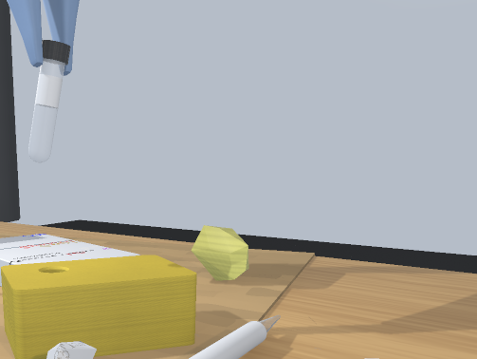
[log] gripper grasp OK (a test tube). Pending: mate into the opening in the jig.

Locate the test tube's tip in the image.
(38, 162)

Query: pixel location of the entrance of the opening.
(53, 269)

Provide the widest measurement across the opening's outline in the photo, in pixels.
26

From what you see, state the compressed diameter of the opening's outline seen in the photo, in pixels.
5

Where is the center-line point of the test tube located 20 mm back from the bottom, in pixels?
(46, 107)

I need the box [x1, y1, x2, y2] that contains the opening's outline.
[40, 266, 66, 272]

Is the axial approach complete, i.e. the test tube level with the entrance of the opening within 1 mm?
No

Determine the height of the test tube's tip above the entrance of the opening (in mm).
41.6

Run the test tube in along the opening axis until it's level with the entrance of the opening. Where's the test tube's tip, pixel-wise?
(42, 269)

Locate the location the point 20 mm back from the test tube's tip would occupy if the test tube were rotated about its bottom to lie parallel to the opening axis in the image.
(35, 106)

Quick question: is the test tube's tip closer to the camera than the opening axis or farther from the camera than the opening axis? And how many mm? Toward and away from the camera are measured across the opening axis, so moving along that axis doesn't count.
1.2 mm farther
